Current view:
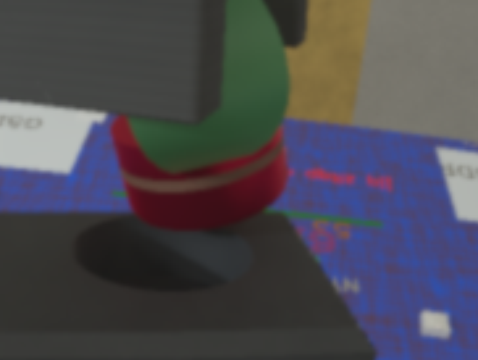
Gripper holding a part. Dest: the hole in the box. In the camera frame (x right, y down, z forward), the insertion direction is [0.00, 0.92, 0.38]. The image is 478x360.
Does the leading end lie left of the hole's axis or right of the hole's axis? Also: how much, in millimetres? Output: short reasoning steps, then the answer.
Leading end at (209,191), hole at (162,249)
Gap along the axis ≈ 4.1 mm
Pushed straight in, it lands at (207,215)
Its miss has a component of 42.7 px right
Scale that way ≈ 6.6 px/mm
Offset = 42.7 / 6.6 = 6.5 mm
Answer: Right, 6.5 mm
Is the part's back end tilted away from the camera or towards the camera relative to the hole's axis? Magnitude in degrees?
Towards, 6 degrees
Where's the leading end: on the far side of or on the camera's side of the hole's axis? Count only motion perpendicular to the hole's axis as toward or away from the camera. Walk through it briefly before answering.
Leading end at (209,191), hole at (162,249)
Gap along the axis ≈ 4.1 mm
Pushed straight in, it lands at (207,215)
Its miss has a component of 36.6 px away from the camera
Scale that way ≈ 2.6 px/mm
Offset = 36.6 / 2.6 = 14.1 mm
Answer: Far side
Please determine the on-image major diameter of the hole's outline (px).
181 px
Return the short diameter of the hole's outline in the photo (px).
76 px
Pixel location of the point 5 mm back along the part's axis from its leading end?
(203,162)
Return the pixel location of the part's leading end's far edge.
(208,159)
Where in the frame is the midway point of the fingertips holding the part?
(179,62)
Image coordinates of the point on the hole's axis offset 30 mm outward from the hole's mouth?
(172,39)
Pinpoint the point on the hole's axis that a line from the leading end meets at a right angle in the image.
(164,222)
